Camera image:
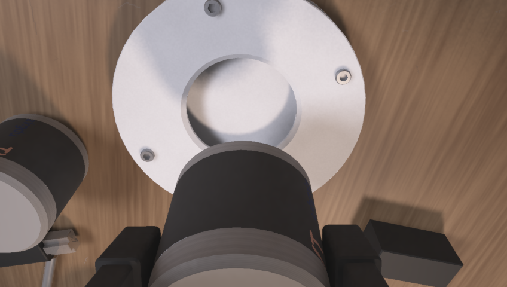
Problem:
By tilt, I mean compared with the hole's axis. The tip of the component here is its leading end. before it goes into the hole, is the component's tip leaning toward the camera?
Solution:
yes
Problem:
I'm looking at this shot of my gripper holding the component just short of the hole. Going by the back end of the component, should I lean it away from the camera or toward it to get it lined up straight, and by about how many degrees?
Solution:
Toward the camera, 3°
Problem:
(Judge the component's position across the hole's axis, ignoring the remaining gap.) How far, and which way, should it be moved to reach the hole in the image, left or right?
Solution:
3 mm left
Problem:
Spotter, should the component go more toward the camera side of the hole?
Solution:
Yes
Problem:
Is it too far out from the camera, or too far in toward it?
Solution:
Too far out from the camera, 10 mm.
